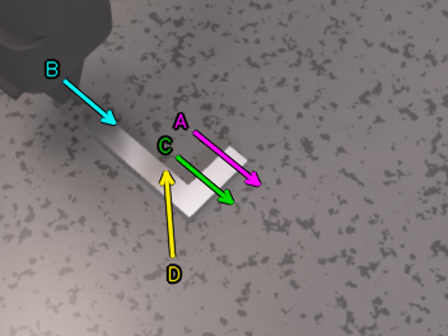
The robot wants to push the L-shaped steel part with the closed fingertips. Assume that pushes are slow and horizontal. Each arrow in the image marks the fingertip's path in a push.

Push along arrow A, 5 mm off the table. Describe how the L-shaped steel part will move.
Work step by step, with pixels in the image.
The push goes from [195, 132] to [258, 183].
In the image, it goes mostly right.
The center of mass is at [165, 168].
The push's line passes above the center of mass.
Pushing right, above the center of mass, turns it clockwise.
Answer: It slides, and turns clockwise by about 25° (seen from above).
